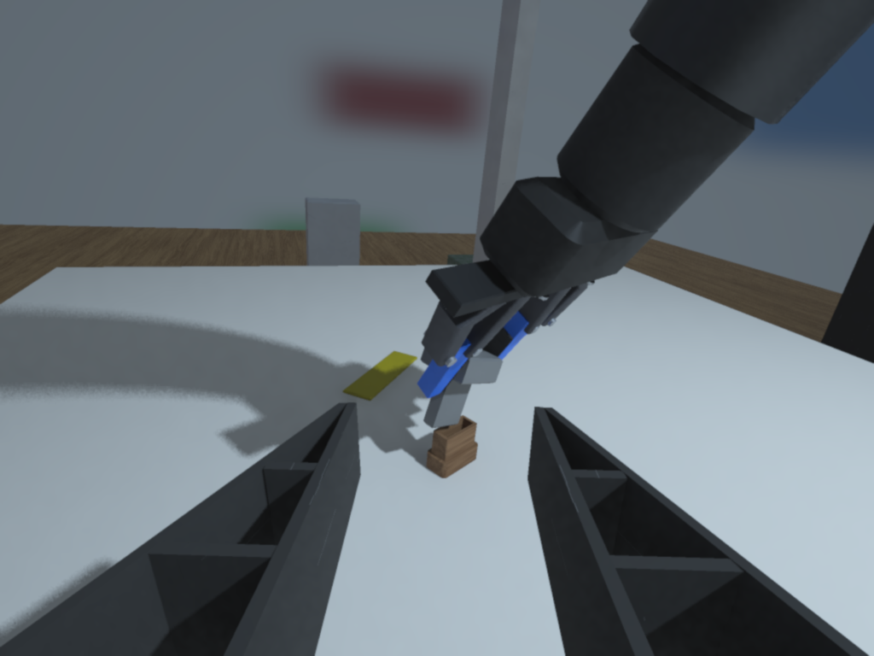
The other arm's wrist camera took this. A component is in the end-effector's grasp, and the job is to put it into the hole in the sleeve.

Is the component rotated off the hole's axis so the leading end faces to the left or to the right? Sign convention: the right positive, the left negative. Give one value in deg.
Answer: -12
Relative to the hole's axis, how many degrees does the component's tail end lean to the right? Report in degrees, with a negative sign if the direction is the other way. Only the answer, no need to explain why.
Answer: 12
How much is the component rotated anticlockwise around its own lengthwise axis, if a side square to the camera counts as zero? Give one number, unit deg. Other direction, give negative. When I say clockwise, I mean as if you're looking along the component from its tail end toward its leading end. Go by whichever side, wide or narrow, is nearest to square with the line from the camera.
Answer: -35
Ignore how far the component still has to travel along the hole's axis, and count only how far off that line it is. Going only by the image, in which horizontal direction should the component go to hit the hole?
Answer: Rightward
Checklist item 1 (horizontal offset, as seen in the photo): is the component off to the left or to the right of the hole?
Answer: Left
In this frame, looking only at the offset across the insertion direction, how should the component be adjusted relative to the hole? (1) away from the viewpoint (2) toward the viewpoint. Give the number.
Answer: 1
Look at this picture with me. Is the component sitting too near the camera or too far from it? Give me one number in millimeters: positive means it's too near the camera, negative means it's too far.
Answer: +7 mm
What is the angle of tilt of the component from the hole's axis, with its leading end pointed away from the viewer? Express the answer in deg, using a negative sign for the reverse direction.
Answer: -13
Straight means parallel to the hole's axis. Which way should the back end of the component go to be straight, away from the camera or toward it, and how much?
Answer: Toward the camera, 13 degrees.
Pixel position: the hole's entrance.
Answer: (455, 427)
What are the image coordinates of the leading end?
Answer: (440, 424)
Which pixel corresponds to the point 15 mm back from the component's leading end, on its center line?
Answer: (449, 396)
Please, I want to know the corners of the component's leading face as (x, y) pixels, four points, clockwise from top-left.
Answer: (425, 423), (447, 420), (454, 424), (432, 428)
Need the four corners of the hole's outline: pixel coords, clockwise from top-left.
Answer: (437, 430), (463, 417), (473, 423), (447, 437)
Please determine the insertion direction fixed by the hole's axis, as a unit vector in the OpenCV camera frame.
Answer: [-0.08, 0.92, 0.38]
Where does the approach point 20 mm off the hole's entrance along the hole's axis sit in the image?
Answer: (459, 392)
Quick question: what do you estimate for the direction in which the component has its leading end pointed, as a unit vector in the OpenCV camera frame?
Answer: [-0.30, 0.94, 0.17]
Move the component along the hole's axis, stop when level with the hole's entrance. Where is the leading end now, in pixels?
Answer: (439, 433)
